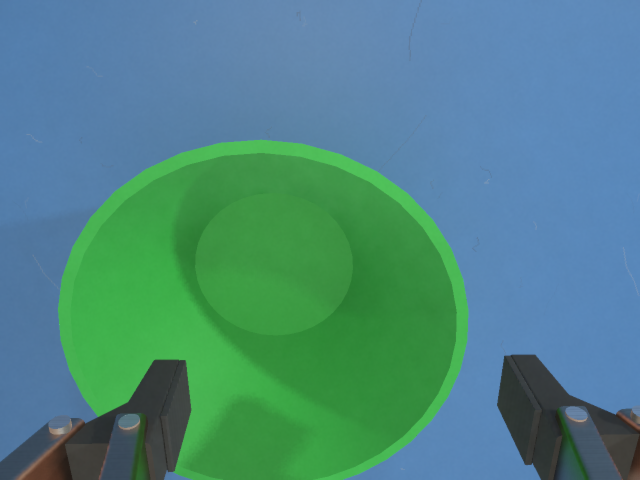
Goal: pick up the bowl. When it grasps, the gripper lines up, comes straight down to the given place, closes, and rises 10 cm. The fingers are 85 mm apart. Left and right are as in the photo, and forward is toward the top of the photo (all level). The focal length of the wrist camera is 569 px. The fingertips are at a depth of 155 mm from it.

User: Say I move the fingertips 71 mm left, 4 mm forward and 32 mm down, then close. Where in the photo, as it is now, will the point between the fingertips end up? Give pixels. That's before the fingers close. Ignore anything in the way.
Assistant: (116, 313)

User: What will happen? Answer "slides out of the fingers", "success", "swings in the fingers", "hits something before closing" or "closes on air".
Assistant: swings in the fingers

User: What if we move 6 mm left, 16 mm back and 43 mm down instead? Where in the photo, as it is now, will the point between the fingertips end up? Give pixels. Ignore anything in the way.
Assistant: (319, 344)

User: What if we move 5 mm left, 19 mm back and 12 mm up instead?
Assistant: (326, 468)

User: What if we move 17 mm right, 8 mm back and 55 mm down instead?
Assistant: (380, 307)

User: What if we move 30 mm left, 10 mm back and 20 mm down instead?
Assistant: (245, 372)

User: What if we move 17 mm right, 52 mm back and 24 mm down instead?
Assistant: (387, 462)

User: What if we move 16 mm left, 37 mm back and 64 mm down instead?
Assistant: (292, 359)
